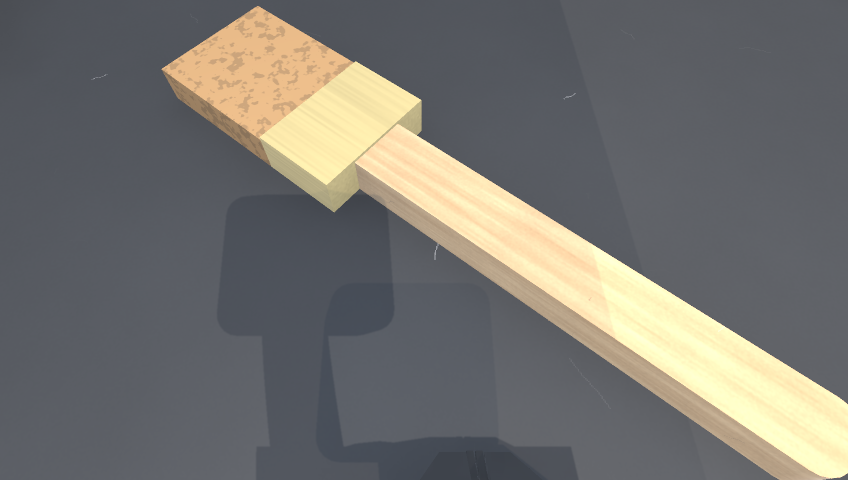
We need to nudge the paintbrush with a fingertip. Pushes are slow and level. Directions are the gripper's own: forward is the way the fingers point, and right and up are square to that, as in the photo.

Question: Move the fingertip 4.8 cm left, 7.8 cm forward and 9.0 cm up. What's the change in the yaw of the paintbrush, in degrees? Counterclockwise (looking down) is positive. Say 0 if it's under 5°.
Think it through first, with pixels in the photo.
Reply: The push goes from (473, 472) to (307, 71).
In the photo, it goes mostly up.
The center of mass is at (405, 173).
The push's line passes left of the center of mass.
Pushing up, left of the center of mass, turns it clockwise.
Answer: -20
